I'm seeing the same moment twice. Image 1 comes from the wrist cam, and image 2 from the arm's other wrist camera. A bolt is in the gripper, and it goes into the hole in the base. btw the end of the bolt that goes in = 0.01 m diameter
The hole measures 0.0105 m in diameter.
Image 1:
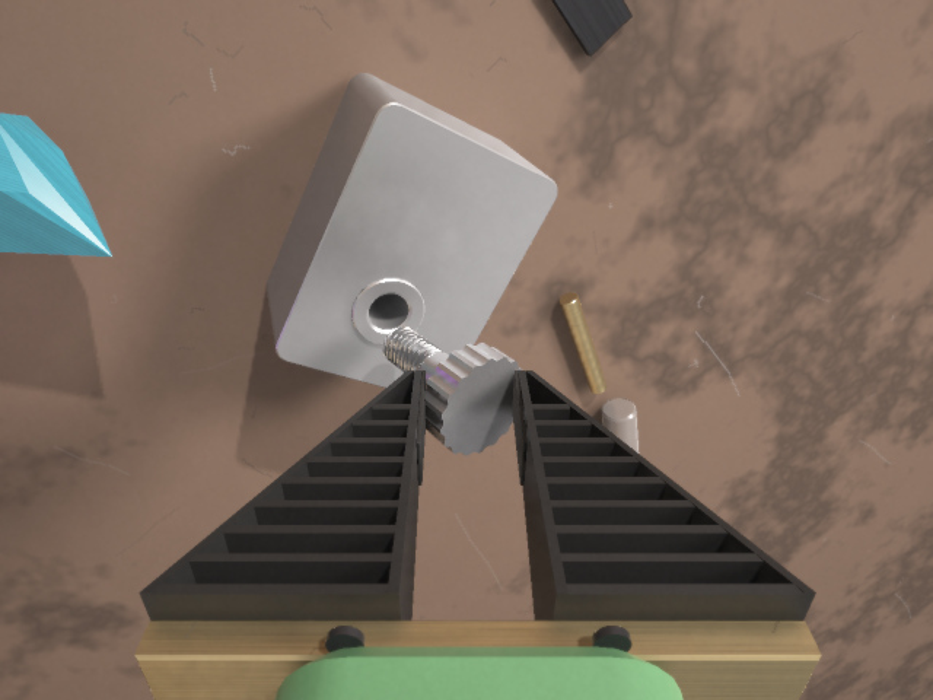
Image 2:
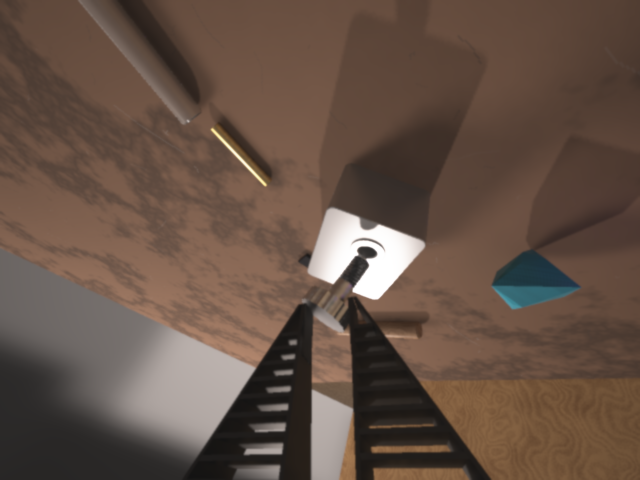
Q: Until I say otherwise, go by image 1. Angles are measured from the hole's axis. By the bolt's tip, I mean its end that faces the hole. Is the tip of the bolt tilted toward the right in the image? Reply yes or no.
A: no
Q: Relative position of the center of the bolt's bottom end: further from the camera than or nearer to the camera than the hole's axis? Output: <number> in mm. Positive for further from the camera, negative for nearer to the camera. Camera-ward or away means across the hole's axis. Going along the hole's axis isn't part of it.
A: 3.8
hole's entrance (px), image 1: (389, 313)
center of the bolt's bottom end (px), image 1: (398, 343)
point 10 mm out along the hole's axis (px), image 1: (398, 332)
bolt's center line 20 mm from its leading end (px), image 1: (445, 378)
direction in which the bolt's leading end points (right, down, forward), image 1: [-0.61, -0.42, 0.67]
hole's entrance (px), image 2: (367, 252)
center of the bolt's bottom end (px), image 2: (362, 261)
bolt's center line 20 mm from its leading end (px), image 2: (339, 291)
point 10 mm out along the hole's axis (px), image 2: (363, 267)
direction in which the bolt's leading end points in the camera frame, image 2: [0.59, -0.70, 0.41]
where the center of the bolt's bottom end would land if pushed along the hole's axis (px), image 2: (365, 247)
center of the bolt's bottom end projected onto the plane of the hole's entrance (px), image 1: (390, 326)
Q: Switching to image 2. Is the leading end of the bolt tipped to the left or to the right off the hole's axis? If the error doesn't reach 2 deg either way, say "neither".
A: right
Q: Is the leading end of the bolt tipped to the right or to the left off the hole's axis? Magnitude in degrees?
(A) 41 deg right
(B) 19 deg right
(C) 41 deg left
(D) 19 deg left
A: B
